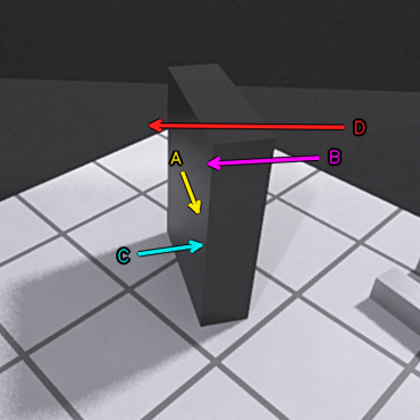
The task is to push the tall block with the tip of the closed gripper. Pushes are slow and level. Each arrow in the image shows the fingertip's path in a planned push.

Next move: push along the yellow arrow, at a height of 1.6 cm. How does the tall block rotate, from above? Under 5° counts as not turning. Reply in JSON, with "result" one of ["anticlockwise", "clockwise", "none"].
{"result": "none"}
